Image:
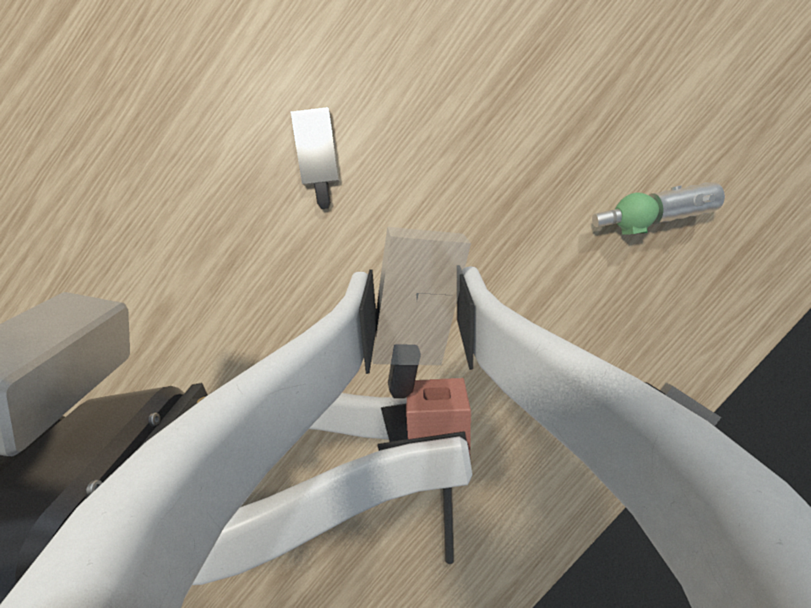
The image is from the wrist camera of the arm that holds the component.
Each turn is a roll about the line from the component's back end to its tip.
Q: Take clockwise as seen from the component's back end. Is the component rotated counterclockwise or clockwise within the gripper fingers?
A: Counterclockwise

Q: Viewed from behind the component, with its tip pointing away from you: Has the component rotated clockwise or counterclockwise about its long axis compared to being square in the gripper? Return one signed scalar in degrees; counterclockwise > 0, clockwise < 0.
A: 10
